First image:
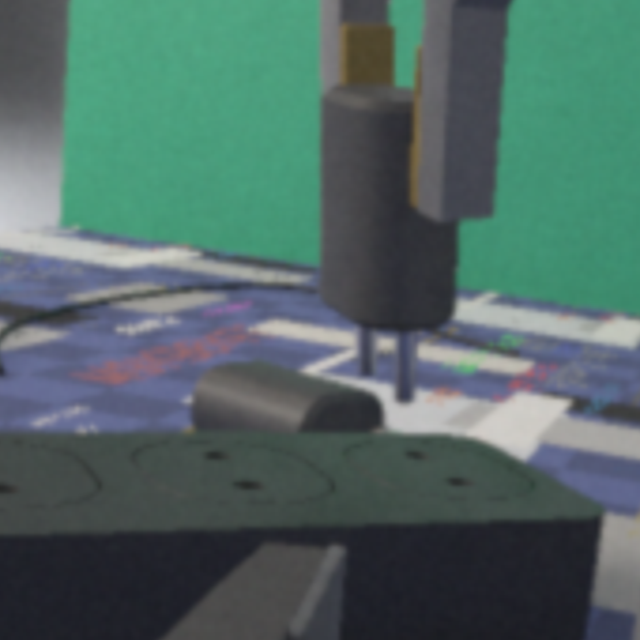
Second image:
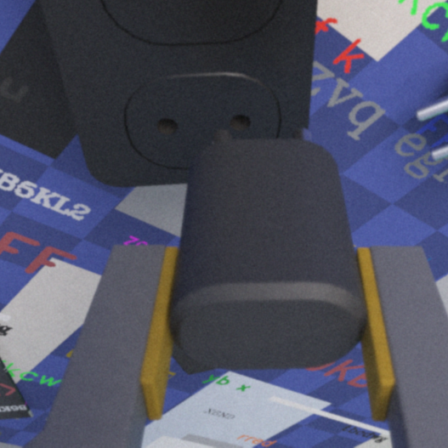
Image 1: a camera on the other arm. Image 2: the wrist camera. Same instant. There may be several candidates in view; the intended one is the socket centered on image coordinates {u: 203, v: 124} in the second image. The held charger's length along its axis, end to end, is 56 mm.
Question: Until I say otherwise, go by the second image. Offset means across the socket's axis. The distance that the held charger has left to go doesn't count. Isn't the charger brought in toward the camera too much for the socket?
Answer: Yes
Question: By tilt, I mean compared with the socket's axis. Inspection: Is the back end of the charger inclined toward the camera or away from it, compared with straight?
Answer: The back end is inclined 7° toward the camera.
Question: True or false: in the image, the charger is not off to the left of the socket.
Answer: True
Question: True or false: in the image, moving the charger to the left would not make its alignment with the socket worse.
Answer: True
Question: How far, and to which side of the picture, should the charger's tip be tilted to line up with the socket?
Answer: 4° to the left
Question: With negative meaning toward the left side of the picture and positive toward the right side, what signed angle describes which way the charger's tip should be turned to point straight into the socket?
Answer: -4°
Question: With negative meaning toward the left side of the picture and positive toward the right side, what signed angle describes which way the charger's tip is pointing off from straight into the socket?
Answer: +4°
